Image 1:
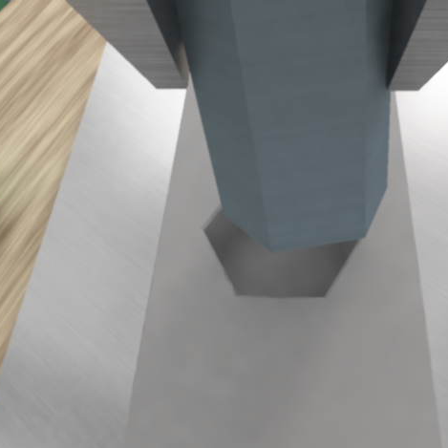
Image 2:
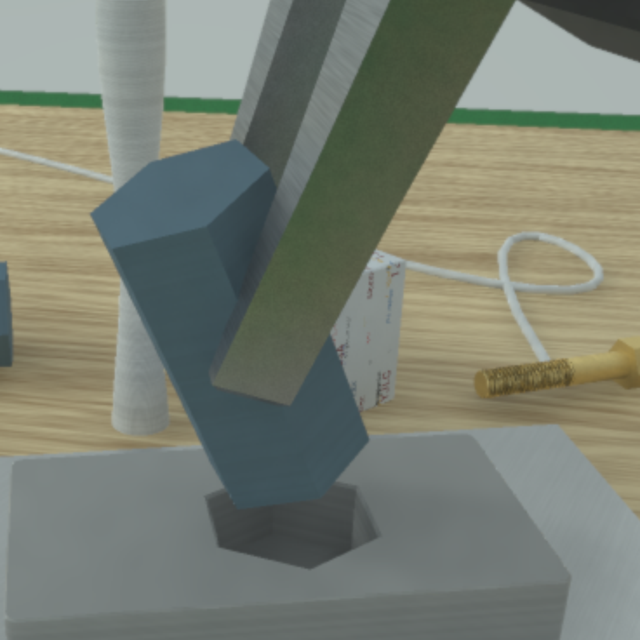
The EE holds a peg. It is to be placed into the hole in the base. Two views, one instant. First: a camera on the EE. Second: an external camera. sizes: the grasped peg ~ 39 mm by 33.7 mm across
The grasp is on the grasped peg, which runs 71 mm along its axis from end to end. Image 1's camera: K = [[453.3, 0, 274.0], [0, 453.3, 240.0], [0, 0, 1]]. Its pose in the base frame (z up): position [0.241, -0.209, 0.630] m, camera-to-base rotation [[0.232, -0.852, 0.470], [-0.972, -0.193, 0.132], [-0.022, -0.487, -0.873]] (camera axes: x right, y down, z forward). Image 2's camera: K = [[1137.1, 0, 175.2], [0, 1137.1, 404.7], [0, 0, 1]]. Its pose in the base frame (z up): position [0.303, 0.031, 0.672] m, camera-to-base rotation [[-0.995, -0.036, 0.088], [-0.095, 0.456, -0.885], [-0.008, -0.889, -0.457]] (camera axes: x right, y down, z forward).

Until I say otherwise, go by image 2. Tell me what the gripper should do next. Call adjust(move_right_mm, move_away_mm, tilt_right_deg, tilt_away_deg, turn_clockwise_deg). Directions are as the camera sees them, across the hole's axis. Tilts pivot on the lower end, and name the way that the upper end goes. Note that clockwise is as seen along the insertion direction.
adjust(1.2, -5.3, 20, 12, 10)
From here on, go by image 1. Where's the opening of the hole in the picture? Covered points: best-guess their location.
(282, 230)
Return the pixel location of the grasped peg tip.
(305, 201)
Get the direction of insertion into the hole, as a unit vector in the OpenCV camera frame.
[0.02, 0.49, 0.87]
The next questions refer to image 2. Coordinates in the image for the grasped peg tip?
(288, 452)
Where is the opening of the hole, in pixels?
(290, 515)
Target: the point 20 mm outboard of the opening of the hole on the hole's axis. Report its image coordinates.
(294, 440)
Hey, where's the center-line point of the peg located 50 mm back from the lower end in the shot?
(213, 278)
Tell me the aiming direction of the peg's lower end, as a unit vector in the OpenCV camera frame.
[0.36, 0.75, 0.56]
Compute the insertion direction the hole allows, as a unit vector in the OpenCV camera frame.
[0.01, 0.89, 0.46]
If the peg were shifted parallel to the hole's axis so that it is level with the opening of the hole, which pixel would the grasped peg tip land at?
(285, 503)
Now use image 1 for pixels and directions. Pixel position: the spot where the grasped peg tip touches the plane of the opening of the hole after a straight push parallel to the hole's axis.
(303, 230)
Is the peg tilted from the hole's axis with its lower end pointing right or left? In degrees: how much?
right, 6.8 degrees
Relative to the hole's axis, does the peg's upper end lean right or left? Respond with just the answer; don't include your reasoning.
left
